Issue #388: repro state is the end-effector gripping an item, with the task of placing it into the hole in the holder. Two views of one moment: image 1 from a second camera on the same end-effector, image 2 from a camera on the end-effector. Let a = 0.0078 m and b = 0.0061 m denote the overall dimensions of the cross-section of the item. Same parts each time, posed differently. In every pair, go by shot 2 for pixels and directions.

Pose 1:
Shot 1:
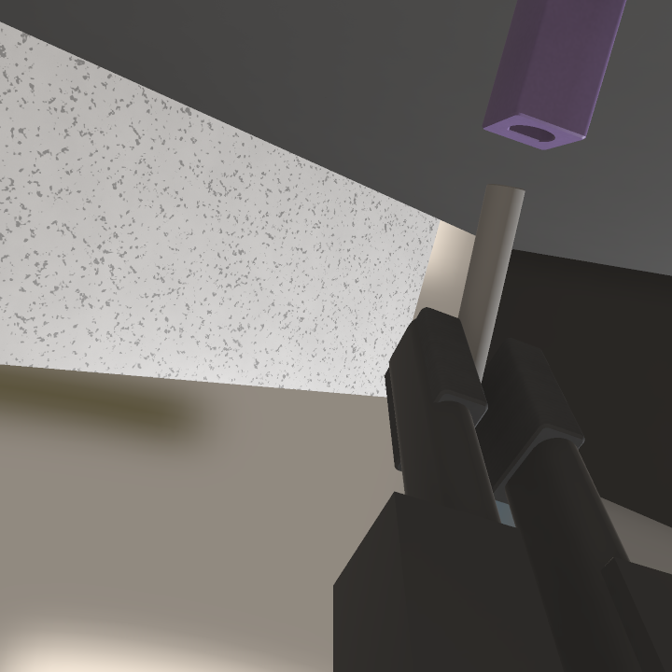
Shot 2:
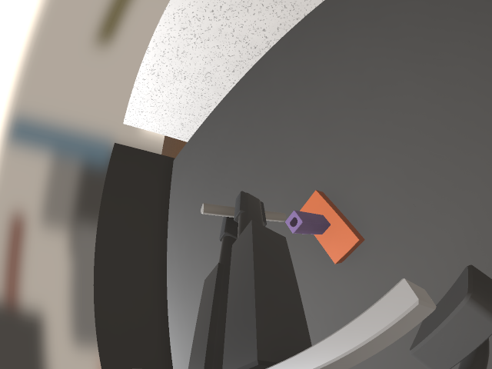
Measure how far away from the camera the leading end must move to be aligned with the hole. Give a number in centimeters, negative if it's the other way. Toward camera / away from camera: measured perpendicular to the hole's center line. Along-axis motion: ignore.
-0.31
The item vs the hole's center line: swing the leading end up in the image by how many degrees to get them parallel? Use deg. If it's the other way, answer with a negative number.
-2
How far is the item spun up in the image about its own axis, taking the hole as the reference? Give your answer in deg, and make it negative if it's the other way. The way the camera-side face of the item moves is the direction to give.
1
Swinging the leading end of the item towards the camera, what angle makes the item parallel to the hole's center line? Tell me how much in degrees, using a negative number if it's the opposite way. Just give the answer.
-8
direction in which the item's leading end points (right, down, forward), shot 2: [0.88, 0.16, 0.45]

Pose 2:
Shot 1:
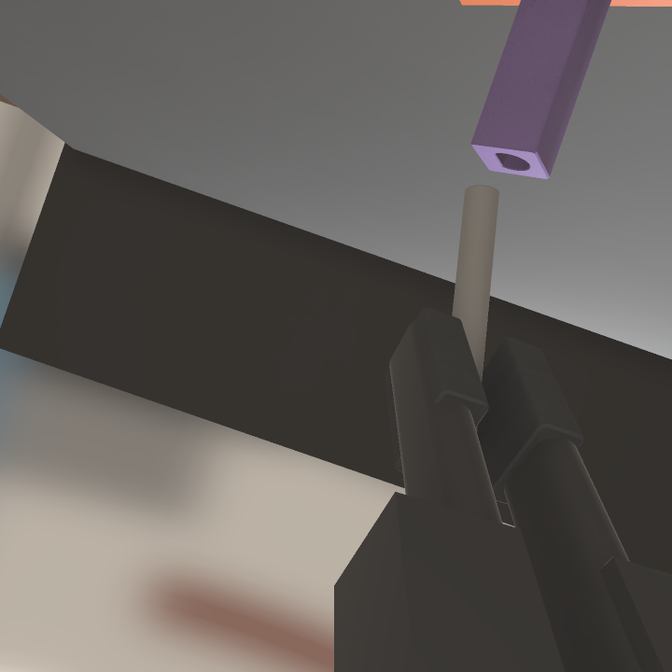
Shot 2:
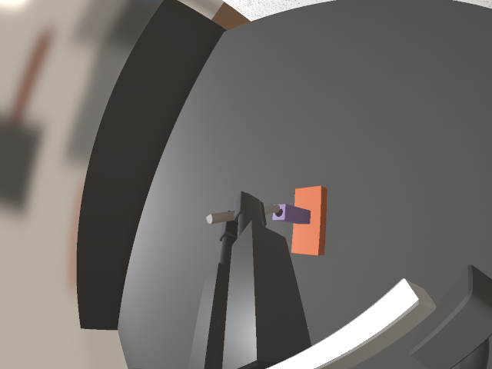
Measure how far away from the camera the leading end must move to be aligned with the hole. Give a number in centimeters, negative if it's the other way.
0.40
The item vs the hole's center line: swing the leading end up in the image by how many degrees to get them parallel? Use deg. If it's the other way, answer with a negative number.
-14
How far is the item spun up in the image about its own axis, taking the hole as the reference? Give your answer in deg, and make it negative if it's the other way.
19
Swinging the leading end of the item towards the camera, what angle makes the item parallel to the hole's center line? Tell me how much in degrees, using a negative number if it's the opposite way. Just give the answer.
3
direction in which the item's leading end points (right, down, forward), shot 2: [0.72, -0.02, 0.69]

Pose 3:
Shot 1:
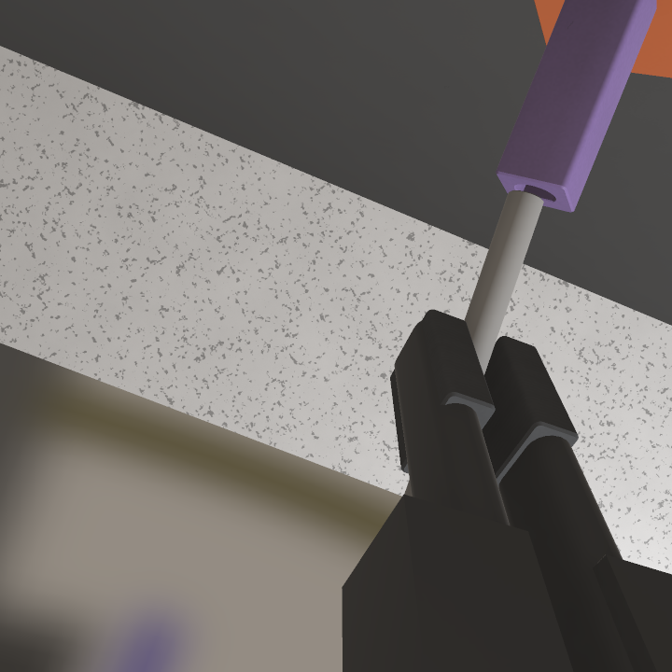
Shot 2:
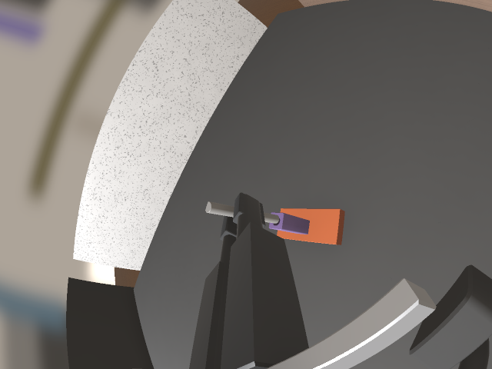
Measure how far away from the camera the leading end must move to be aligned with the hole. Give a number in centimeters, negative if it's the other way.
0.08
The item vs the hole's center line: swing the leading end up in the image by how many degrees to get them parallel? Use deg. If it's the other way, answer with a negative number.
-3
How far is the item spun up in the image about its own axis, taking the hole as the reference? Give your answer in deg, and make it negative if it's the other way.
-19
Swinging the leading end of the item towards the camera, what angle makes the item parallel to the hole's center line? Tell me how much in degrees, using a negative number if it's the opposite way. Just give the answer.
1
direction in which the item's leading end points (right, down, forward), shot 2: [0.73, 0.22, 0.65]
